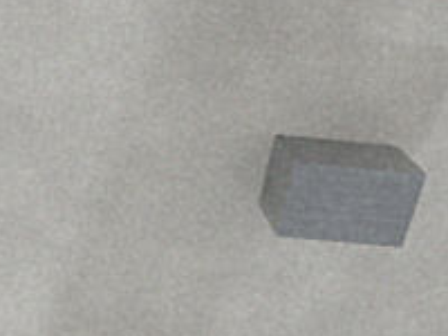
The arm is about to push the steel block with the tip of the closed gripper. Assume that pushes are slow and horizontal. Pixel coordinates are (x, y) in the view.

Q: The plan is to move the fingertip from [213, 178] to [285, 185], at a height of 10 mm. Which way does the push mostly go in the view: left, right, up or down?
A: right

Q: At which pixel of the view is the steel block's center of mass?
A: [337, 189]

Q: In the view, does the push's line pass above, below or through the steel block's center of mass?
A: Through it

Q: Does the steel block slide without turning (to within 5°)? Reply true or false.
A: true
